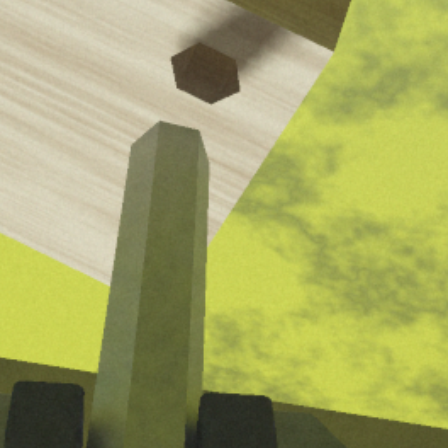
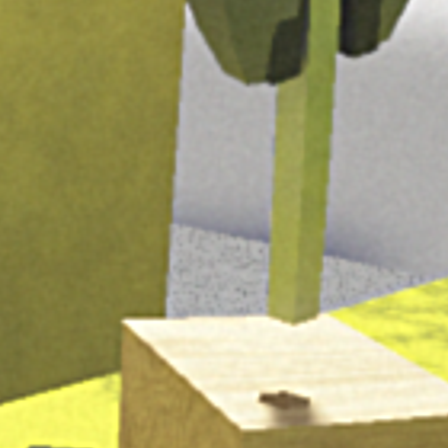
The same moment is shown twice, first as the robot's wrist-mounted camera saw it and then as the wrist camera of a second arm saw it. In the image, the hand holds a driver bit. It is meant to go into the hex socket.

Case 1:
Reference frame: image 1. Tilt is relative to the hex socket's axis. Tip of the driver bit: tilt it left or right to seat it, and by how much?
Right by 10°
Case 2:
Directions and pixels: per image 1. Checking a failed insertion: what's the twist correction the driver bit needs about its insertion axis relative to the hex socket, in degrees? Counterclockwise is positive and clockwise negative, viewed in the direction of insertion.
-7°
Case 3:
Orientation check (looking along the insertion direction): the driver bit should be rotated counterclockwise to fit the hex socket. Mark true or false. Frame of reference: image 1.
False
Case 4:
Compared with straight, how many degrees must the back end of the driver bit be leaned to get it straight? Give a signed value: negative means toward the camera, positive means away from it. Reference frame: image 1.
+16°
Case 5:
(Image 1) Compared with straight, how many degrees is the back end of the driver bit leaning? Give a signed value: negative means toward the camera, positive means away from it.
-16°
